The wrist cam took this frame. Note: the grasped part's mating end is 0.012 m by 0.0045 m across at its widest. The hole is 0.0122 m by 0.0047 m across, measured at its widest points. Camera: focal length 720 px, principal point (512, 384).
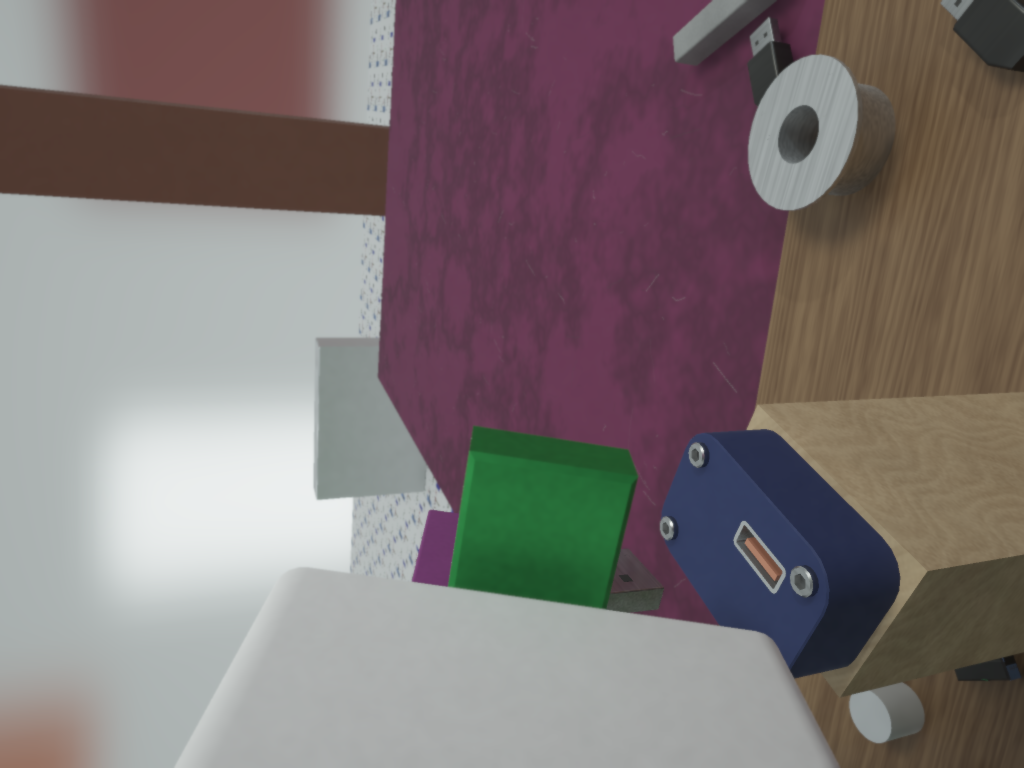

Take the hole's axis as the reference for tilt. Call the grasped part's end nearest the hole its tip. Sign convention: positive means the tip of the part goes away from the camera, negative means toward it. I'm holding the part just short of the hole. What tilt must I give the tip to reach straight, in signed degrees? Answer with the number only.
-3
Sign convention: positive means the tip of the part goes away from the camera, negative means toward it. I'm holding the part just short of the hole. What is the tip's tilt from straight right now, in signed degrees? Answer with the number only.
3
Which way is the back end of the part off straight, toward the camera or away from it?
Toward the camera, by 3°.
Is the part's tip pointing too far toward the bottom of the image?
Yes
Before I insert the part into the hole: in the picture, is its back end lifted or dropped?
Lifted
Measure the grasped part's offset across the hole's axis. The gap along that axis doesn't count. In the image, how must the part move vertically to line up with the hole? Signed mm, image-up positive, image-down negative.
+1 mm
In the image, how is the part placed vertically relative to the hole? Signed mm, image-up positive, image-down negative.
-1 mm
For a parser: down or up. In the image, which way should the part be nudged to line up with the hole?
up
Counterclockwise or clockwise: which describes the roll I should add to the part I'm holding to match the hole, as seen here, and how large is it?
Clockwise, 13°.
